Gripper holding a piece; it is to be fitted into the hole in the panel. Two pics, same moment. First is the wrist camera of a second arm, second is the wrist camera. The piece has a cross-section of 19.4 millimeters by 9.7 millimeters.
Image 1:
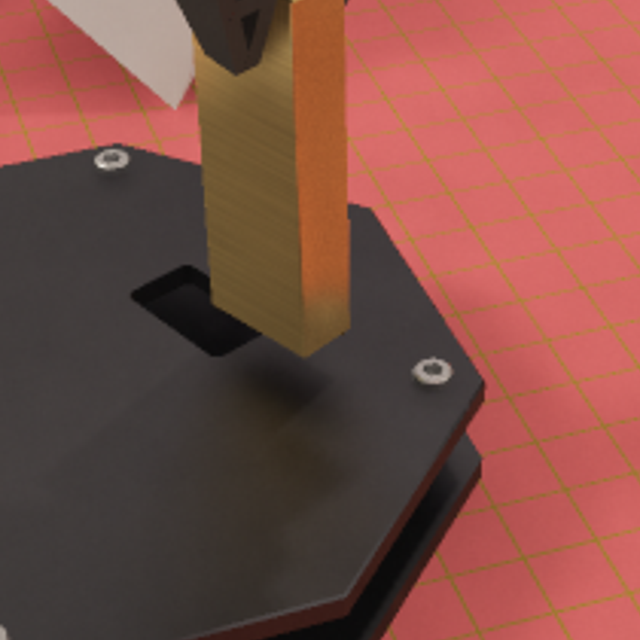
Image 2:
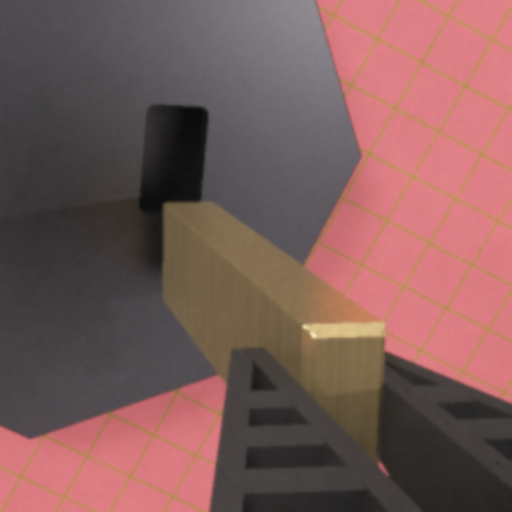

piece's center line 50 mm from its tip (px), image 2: (311, 373)
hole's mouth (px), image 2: (173, 160)
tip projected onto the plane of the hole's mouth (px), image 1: (282, 352)

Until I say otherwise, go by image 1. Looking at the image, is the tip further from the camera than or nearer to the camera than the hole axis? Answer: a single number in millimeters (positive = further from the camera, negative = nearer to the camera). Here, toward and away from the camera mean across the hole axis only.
-11.6

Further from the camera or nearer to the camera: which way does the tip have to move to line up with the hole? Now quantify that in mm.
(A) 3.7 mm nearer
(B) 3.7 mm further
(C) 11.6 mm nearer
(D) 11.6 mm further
D
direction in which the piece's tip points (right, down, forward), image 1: [0.00, 0.75, 0.66]
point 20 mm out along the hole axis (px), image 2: (208, 182)
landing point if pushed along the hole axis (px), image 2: (177, 241)
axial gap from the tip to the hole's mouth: 5.8 mm

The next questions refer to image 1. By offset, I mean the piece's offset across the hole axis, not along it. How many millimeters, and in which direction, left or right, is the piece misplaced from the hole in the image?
11.7 mm, right

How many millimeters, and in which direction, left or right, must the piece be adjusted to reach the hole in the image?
11.7 mm, left
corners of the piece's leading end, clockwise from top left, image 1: (217, 308), (257, 283), (345, 333), (304, 360)
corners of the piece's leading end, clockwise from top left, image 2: (165, 204), (209, 203), (207, 294), (164, 296)
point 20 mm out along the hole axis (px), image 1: (192, 200)
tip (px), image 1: (280, 321)
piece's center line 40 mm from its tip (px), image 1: (269, 83)
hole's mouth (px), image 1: (201, 309)

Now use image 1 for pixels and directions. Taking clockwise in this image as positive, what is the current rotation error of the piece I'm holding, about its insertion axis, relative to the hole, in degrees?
-4°

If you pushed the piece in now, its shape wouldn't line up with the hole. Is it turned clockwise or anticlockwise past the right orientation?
It's turned anticlockwise past it.

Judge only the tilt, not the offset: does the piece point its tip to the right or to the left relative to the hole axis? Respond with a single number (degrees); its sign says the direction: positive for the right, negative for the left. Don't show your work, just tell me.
0
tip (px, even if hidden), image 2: (186, 250)

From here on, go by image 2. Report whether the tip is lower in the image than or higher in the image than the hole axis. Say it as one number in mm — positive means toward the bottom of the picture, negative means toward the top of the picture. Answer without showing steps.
+16.4

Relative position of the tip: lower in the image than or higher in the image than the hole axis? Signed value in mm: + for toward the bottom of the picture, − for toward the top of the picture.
+16.4
